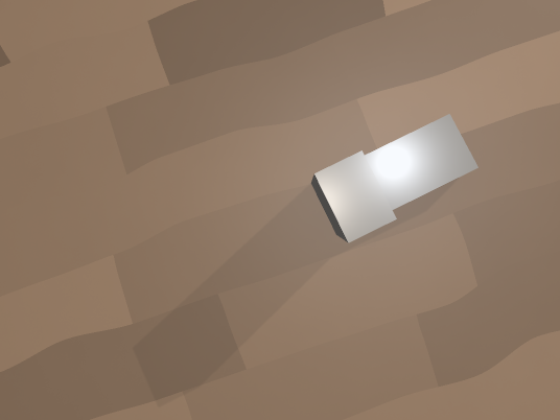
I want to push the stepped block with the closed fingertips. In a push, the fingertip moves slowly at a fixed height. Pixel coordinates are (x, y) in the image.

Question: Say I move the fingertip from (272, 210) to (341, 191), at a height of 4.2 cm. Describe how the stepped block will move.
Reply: It slides along with almost no turn.

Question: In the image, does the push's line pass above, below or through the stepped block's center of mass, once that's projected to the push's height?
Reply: Through it

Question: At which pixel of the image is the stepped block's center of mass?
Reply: (375, 184)

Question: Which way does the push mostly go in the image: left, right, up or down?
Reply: right
